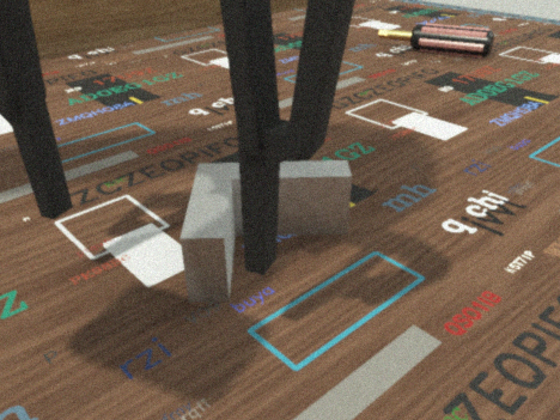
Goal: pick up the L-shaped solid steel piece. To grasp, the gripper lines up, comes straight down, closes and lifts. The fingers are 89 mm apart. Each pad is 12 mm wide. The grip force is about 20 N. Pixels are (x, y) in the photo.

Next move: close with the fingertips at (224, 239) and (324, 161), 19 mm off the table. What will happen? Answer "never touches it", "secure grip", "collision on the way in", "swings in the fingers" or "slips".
collision on the way in
